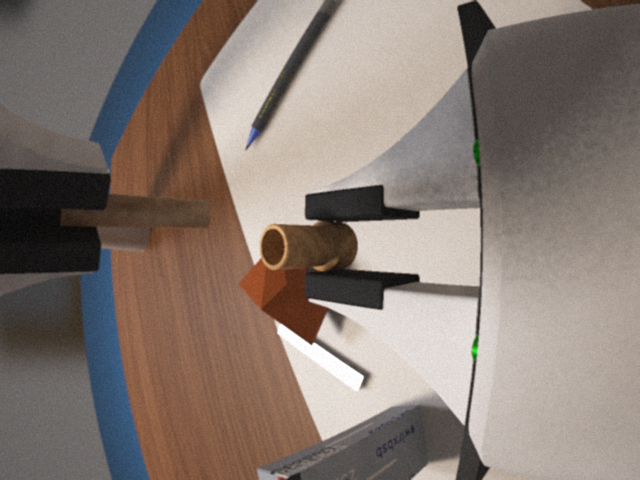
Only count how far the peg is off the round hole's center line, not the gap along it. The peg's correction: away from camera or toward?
Toward the camera.
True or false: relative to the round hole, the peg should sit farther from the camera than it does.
False
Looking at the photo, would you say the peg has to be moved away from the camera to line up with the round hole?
No
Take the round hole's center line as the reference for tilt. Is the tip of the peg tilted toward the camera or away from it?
toward
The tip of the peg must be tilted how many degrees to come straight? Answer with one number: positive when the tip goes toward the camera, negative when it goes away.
-4°
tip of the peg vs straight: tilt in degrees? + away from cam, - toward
-4°
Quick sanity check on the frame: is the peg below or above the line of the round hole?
Above
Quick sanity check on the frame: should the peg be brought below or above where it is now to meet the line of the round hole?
Below
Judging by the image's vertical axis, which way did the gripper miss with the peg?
Up
